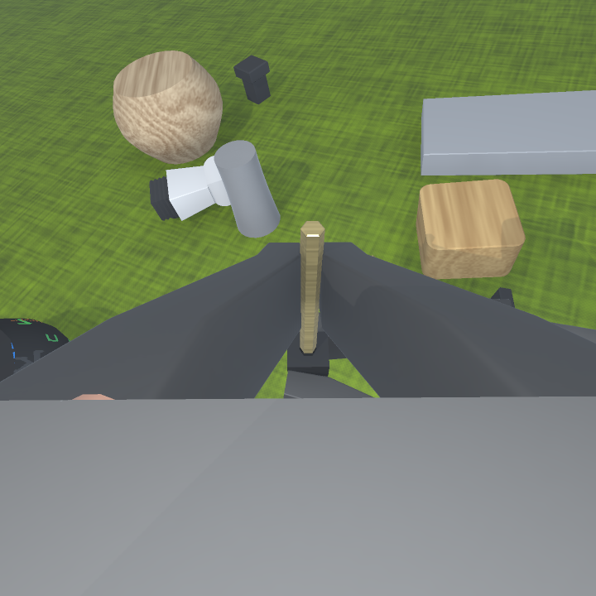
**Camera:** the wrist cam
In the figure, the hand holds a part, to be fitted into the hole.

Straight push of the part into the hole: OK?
Yes. It's lined up and straight, so push it straight in.
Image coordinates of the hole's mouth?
(307, 348)
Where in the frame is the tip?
(308, 347)
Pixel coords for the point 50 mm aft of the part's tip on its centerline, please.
(311, 264)
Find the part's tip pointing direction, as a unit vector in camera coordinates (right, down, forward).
[0.00, 0.59, 0.81]
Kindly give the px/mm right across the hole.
2.6
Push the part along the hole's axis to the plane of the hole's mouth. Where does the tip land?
(307, 348)
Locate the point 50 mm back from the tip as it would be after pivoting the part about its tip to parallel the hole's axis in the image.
(311, 264)
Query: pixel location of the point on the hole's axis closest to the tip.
(308, 347)
